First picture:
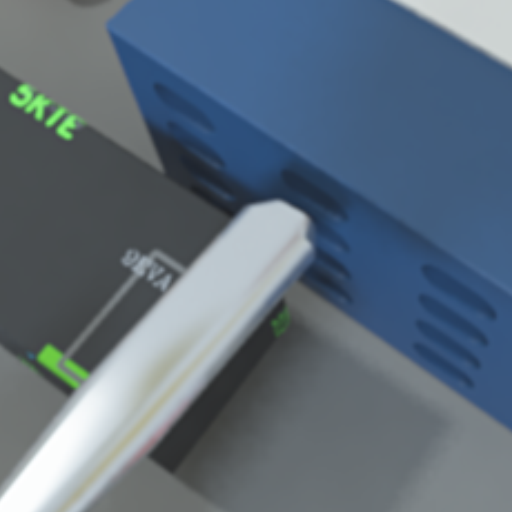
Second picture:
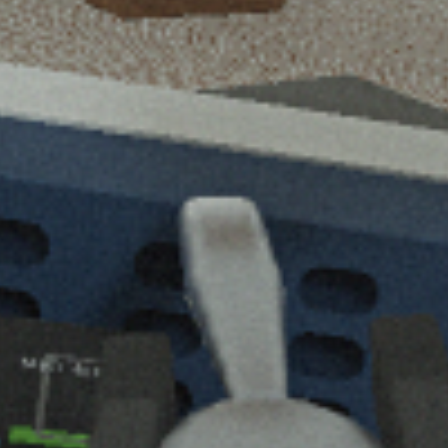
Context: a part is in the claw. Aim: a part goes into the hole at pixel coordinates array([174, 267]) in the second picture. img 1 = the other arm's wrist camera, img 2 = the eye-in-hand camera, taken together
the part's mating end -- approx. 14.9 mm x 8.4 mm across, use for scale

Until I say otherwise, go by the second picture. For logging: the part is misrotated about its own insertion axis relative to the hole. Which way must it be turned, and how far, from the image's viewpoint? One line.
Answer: clockwise 9 degrees
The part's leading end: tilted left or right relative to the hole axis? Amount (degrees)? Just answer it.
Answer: Left, 2°
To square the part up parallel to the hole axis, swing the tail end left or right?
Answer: Left
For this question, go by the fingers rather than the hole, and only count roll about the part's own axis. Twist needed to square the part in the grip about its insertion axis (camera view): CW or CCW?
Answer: CCW
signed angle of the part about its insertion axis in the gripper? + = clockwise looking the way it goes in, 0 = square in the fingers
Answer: +5°
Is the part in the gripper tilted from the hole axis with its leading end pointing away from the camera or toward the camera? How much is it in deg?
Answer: Away, 5°
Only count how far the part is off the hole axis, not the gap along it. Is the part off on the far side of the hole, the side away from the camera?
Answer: No
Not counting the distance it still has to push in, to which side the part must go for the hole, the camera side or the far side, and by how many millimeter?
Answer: To the far side, 14.8 mm.
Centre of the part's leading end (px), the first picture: (293, 216)
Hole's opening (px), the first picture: (314, 196)
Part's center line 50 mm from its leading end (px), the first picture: (79, 458)
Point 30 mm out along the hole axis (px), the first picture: (208, 319)
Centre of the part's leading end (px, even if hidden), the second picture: (217, 214)
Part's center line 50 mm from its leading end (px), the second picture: (238, 306)
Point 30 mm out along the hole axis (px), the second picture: (173, 336)
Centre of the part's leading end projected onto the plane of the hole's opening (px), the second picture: (216, 194)
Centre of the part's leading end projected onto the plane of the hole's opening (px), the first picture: (334, 169)
